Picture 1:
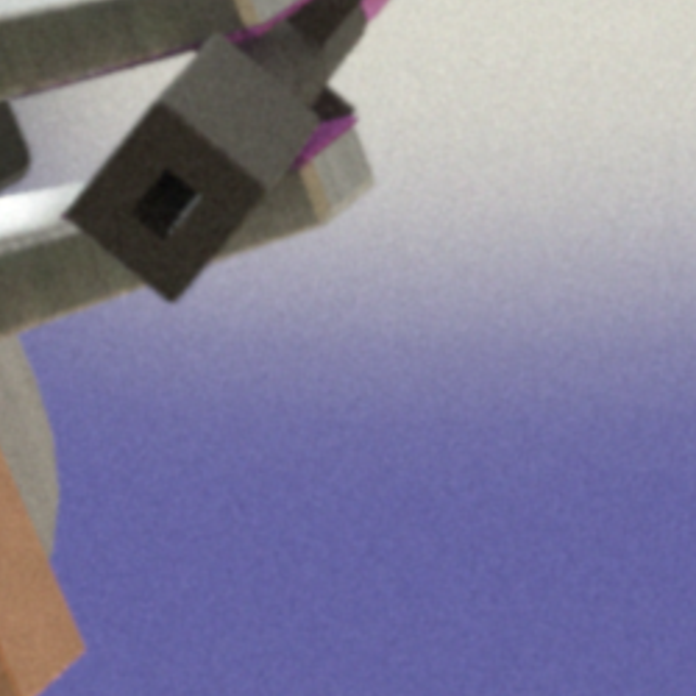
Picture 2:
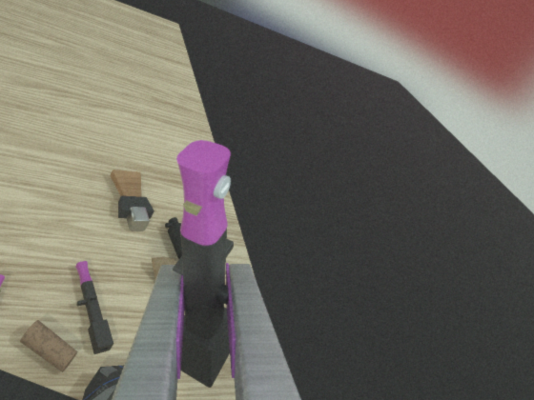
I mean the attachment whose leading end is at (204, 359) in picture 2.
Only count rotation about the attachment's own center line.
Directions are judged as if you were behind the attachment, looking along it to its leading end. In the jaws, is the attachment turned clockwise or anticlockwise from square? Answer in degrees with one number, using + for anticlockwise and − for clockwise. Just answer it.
-31
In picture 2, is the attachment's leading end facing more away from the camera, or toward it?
away
